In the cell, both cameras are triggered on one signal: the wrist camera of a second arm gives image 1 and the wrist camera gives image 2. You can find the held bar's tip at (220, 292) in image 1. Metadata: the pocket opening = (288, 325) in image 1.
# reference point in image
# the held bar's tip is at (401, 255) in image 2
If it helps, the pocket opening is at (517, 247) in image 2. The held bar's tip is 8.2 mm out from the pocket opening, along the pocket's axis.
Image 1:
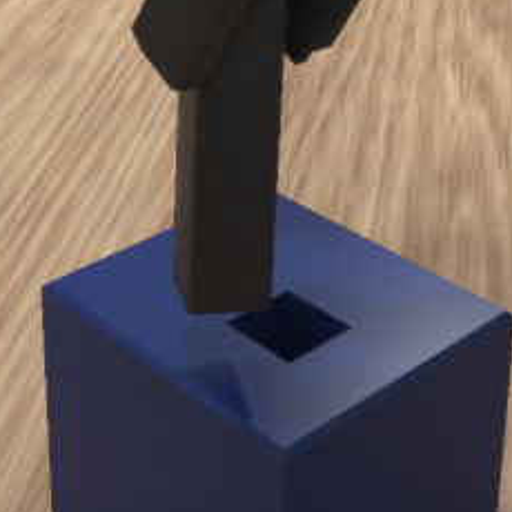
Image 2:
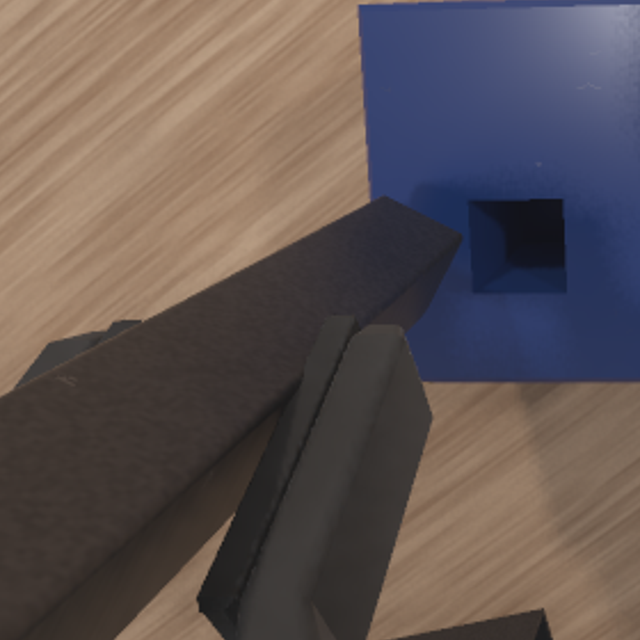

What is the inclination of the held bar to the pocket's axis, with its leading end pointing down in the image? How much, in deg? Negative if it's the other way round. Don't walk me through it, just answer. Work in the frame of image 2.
3
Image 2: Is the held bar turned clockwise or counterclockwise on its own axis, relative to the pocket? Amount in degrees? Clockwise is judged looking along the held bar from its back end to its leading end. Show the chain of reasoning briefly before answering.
Across its leading end, its midline runs from (359, 234) to (444, 276)
Matched to the pocket, that would run from (354, 257) to (449, 254)
So it's rolled about 29° clockwise
Answer: Clockwise, 29°
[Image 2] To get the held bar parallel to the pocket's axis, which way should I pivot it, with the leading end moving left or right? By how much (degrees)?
Right, 5°
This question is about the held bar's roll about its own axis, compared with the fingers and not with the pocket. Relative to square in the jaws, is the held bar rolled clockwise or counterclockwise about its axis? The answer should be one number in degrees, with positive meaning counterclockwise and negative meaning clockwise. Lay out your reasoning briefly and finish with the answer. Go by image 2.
Across its leading end, its midline runs from (359, 234) to (444, 276)
Square in the fingers, that would run from (354, 257) to (449, 254)
So it's rolled about 29° clockwise
Answer: -29
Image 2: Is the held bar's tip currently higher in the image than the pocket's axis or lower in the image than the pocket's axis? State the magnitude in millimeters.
Higher, 1.4 mm
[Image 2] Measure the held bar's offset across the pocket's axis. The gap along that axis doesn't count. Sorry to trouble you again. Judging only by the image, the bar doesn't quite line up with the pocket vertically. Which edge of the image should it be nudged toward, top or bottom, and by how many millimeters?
Bottom, 1.4 mm
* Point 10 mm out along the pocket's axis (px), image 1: (290, 255)
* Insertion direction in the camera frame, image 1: [0.01, 0.94, 0.34]
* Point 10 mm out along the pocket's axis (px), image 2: (489, 276)
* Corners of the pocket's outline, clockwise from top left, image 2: (467, 200), (563, 199), (567, 293), (472, 294)
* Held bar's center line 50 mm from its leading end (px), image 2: (53, 523)
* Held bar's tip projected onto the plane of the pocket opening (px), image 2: (432, 233)
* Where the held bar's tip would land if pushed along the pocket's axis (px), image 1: (220, 350)
